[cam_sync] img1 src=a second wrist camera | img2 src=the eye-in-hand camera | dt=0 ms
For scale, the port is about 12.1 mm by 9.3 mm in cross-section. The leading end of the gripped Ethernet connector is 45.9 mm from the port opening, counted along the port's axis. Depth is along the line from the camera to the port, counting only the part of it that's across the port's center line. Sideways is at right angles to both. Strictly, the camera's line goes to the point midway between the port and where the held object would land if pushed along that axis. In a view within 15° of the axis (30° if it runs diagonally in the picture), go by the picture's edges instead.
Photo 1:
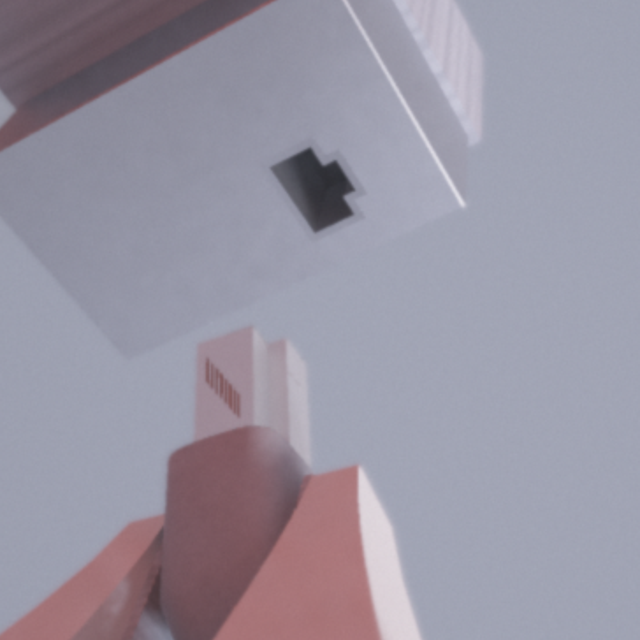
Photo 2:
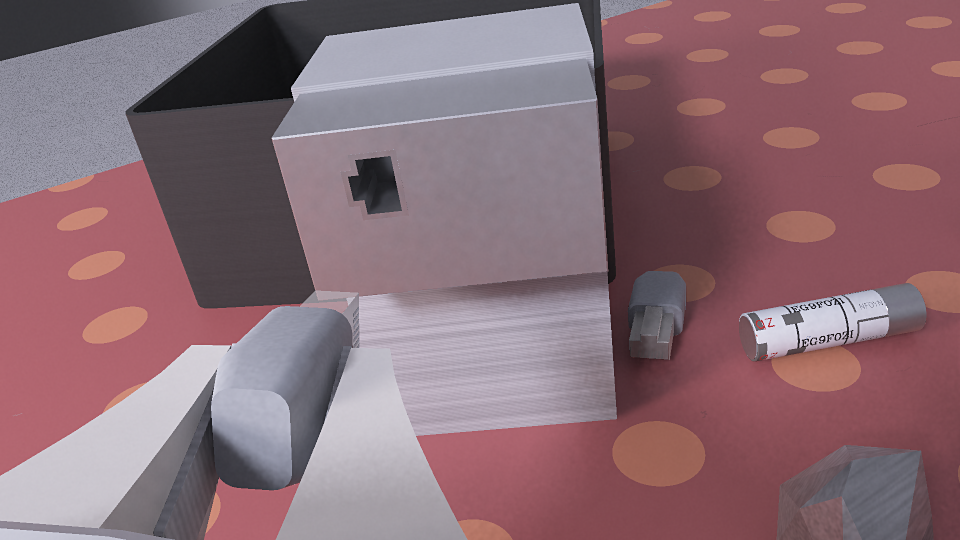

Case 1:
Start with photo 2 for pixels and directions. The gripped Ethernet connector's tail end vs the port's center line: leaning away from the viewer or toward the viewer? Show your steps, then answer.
Tip at (338, 327)
30 mm back along its center line: (272, 412)
If it were straight, that would be at (294, 471)
The difference has a component of 43.9 px toward the viewer
At about 6.09 px/mm, that's 43.9 / 6.09 = 7.2 mm
Its tail end leans asin(7.2 / 30) = 14° that way, so its tip points away from the viewer
Answer: toward
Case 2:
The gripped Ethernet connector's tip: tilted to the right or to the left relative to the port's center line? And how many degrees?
8° right
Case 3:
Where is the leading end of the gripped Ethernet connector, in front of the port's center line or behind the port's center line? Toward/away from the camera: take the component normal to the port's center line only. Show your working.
Photo 2: tip at (338, 327), port at (378, 185)
Photo 1: tip at (250, 364), port at (312, 191)
Let g be the gap along the axis, d the offset away from photo 2's camera, and s the offset to the right in photo 2
s ≈ 0.5 mm
In photo 2 it looks 22.4 mm out along the axis: 0.45 g + 0.89 d = 22.4
In photo 1 it looks 20.2 mm out along the axis: 0.47 g - 0.82 d + 0.31 s = 20.2
Solving: g = 46.0 mm, d = 1.9 mm
Answer: behind
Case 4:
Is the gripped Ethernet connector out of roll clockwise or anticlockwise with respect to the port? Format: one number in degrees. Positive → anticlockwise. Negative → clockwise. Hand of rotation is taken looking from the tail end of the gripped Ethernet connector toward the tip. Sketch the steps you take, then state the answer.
Across its tip, its midline runs from (310, 325) to (366, 329)
Matched to the port, that would run from (310, 329) to (366, 325)
So it's rolled about 8° clockwise
Answer: -8
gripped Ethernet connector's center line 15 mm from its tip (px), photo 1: (251, 475)
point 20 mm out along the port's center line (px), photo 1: (292, 260)
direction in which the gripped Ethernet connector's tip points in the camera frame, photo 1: [-0.15, -0.77, 0.61]
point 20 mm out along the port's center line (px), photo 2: (363, 234)
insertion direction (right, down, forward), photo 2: [0.03, -0.52, 0.85]
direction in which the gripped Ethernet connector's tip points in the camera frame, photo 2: [0.09, -0.27, 0.96]
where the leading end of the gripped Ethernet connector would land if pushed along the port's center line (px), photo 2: (378, 194)
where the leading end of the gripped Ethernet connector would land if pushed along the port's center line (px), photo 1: (308, 179)
